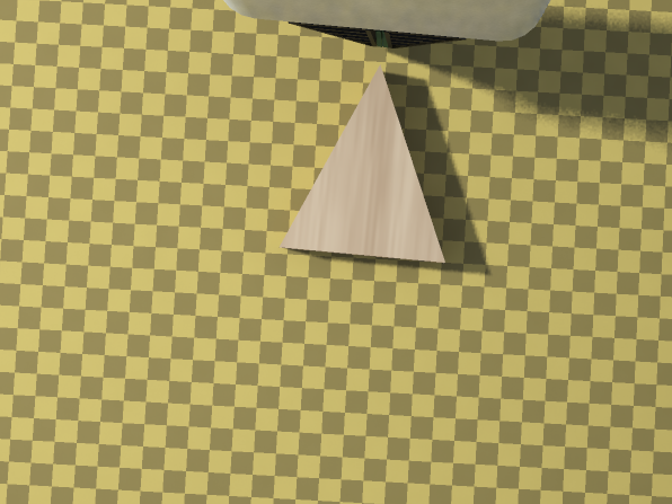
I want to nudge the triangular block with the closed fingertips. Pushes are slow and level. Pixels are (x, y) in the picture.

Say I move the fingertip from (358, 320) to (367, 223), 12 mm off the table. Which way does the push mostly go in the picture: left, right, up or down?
up

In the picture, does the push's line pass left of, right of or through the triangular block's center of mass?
Through it

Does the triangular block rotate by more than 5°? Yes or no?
No
